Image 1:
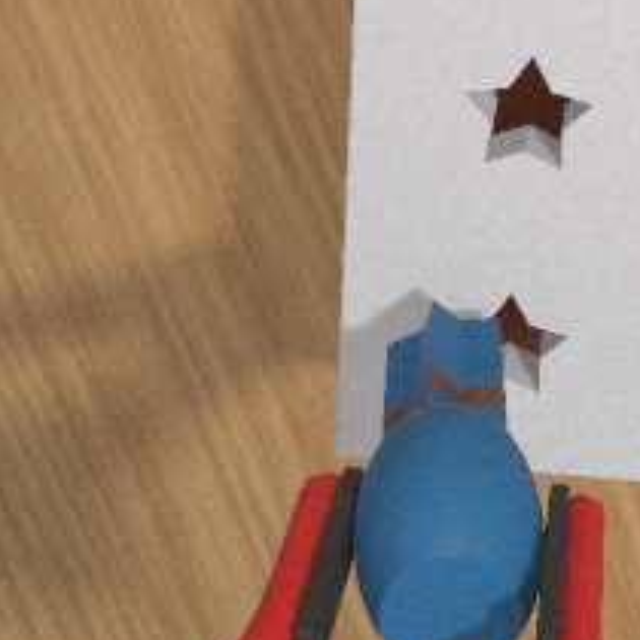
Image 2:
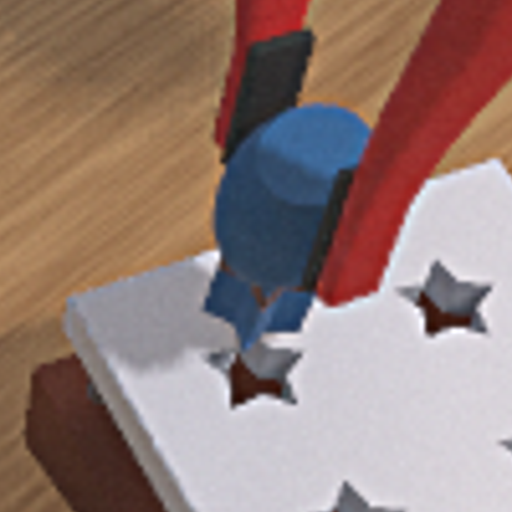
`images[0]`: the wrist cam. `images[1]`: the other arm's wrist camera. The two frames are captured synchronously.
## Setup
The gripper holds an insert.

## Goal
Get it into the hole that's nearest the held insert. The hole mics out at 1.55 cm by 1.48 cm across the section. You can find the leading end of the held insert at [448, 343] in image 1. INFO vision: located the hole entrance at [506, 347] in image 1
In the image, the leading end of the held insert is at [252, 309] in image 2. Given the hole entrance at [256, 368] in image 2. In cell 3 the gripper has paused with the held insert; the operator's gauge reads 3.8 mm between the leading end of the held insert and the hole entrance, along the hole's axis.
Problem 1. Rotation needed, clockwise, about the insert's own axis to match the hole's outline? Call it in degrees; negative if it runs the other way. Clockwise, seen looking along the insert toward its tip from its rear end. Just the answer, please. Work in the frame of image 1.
17
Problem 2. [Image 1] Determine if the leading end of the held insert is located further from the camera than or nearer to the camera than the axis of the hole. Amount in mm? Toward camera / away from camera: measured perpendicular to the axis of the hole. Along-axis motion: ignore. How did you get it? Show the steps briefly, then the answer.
Image 1: tip at [448, 343], hole at [506, 347]
Image 2: tip at [252, 309], hole at [256, 368]
Let g be the gap along the axis, d the offset away from image 1's camera, and s the offset to the right in image 1
s ≈ -7.4 mm
In image 1 it looks 0.5 mm out along the axis: 0.57 g + 0.82 d + 0.03 s = 0.5
In image 2 it looks 7.8 mm out along the axis: 0.6 g - 0.48 d - 0.63 s = 7.8
Solving: g = 3.8 mm, d = -1.8 mm
Final answer: Nearer, 1.8 mm
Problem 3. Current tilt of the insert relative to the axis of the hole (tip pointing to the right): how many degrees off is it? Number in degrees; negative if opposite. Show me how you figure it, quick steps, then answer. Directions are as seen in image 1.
Tip at [448, 343]
30 mm back along its center line: [450, 531]
If it were straight, that would be at [407, 515]
The difference has a component of 45.6 px to the right
At about 9.8 px/mm, that's 45.6 / 9.8 = 4.7 mm
Its rear end leans asin(4.7 / 30) = 9° that way, so its tip points to the left
Final answer: -9
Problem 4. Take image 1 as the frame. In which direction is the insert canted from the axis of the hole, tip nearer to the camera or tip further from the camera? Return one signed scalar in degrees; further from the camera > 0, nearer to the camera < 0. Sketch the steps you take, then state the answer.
If it were straight, the insert would be seen about 35° from end-on
It's seen about 39° from end-on
Its rear end leans 39 - 35 = 4° further from the camera, so its tip points nearer to the camera
Final answer: -4
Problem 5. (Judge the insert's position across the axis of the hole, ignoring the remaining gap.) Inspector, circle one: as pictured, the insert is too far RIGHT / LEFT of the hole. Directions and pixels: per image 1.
Left
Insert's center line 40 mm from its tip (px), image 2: [315, 156]
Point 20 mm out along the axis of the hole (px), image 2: [283, 281]
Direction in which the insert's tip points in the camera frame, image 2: [-0.12, 0.39, 0.91]
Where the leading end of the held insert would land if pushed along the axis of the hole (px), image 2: [247, 325]
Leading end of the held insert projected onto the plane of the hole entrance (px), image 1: [452, 326]
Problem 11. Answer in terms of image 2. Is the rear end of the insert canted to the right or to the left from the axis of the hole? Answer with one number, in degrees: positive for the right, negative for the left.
3
